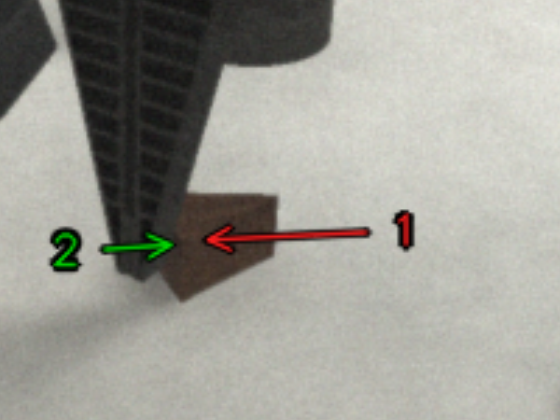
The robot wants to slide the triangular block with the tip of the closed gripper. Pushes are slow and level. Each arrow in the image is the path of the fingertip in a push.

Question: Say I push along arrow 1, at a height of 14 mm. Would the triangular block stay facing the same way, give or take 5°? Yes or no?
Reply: No
